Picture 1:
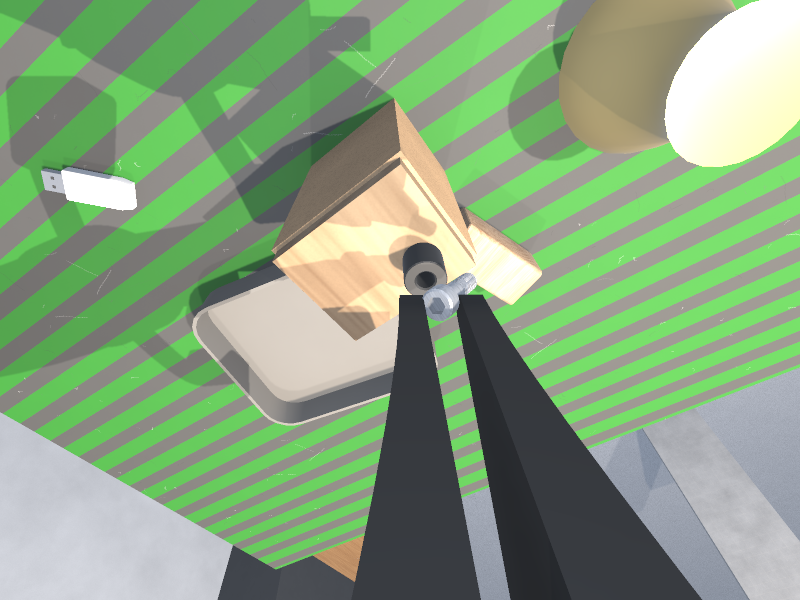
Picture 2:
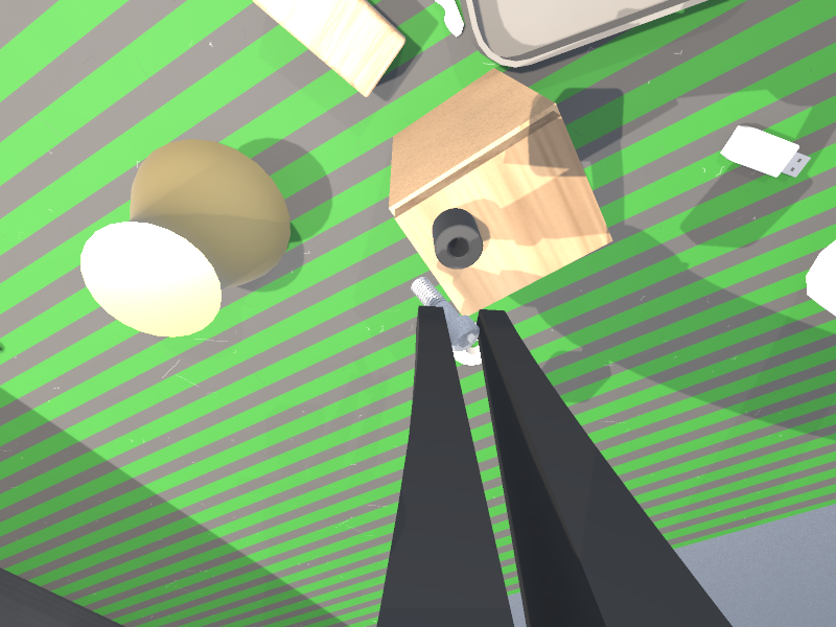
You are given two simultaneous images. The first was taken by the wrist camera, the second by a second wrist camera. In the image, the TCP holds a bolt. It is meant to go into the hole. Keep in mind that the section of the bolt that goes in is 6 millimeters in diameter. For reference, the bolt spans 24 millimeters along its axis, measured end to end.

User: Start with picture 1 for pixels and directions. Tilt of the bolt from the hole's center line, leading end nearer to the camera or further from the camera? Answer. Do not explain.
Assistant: further
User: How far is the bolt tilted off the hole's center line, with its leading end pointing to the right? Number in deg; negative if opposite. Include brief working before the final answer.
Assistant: Leading end at (468, 281)
20 mm back along its center line: (442, 300)
If it were straight, that would be at (480, 318)
The difference has a component of 32.5 px to the left
At about 3.64 px/mm, that's 32.5 / 3.64 = 8.9 mm
Its tail end leans asin(8.9 / 20) = 26° that way, so its leading end points to the right
Answer: 26
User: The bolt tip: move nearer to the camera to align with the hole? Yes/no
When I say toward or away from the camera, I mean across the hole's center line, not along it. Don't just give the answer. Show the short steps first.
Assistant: Picture 1: leading end at (468, 281), hole at (425, 280)
Picture 2: leading end at (419, 284), hole at (459, 248)
Let g be the gap along the axis, d the offset away from picture 1's camera, and s the offset to the right in picture 1
s ≈ 13.6 mm
In picture 1 it looks 2.3 mm out along the axis: 0.52 g + 0.85 d - 0.07 s = 2.3
In picture 2 it looks 7.2 mm out along the axis: 0.44 g - 0.89 d - 0.09 s = 7.2
Solving: g = 12.0 mm, d = -3.5 mm
Answer: no
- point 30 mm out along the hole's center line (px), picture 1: (434, 334)
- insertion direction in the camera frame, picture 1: [-0.03, -0.55, 0.83]
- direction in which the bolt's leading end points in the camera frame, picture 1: [0.49, -0.31, 0.82]
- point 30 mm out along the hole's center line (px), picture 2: (471, 298)
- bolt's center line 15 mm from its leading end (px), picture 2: (447, 317)
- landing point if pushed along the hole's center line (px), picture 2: (417, 265)
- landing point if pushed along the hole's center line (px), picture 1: (462, 263)
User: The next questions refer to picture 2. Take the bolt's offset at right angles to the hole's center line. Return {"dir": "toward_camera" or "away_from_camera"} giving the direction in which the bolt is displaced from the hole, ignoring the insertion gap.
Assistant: {"dir": "away_from_camera"}
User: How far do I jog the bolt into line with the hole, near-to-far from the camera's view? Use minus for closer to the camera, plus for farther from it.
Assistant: -3.6 mm
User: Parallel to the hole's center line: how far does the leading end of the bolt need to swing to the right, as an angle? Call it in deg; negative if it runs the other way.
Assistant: 27
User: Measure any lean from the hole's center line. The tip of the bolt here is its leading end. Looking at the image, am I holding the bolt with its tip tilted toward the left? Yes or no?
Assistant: Yes
